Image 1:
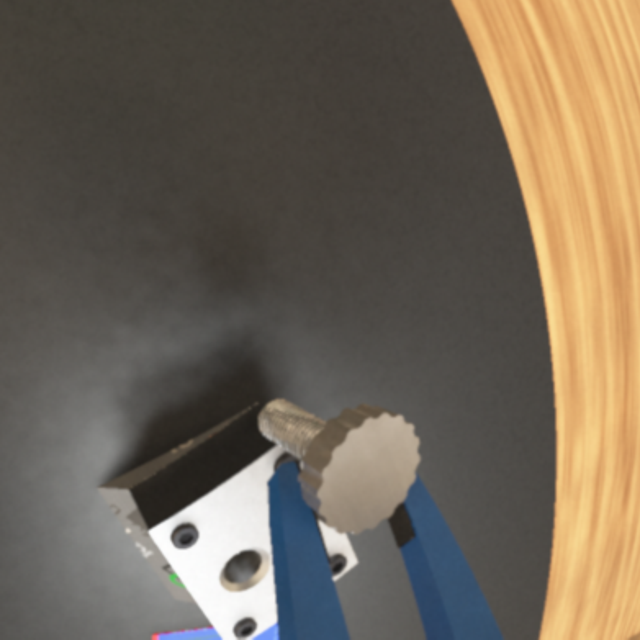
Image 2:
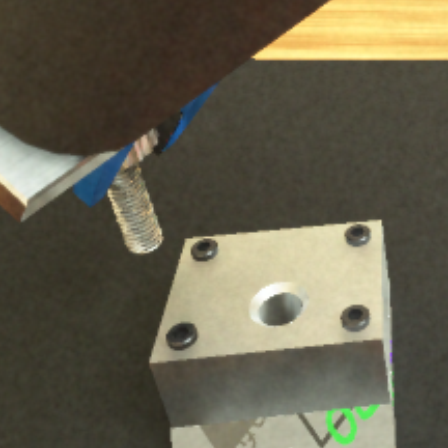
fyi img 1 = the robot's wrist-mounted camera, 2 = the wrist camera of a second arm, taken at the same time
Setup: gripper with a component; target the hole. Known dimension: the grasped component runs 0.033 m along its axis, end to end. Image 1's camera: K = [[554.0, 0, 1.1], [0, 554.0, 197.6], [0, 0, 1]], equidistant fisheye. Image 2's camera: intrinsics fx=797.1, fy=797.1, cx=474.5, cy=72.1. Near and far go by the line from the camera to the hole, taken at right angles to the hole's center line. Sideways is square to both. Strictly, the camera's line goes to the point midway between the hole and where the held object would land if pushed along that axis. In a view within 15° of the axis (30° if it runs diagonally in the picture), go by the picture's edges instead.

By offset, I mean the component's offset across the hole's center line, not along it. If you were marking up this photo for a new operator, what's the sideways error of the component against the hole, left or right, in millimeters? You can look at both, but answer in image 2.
Left, 23.5 mm
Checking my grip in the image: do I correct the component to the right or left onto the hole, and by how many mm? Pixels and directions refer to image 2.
Right, 23.5 mm
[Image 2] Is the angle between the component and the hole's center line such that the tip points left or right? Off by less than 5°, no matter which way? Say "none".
none
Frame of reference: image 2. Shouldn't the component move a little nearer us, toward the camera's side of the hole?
Yes
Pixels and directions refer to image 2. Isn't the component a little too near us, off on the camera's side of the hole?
No
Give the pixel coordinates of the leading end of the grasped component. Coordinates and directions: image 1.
[275, 417]
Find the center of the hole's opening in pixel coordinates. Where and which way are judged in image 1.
[245, 570]
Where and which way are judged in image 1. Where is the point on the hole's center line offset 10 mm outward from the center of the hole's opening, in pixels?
[262, 594]
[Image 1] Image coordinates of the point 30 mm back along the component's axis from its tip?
[360, 469]
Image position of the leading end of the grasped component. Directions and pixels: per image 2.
[145, 243]
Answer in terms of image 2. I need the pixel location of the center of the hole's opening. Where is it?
[279, 303]
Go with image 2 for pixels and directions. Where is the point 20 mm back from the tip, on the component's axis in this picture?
[121, 174]
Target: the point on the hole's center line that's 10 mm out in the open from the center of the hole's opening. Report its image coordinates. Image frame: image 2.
[271, 269]
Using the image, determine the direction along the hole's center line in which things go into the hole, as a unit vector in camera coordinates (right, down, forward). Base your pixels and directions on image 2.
[0.03, 0.86, 0.51]
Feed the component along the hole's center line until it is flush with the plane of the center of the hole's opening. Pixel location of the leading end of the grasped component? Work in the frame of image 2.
[148, 252]
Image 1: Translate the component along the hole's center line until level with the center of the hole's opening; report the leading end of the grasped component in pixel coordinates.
[268, 413]
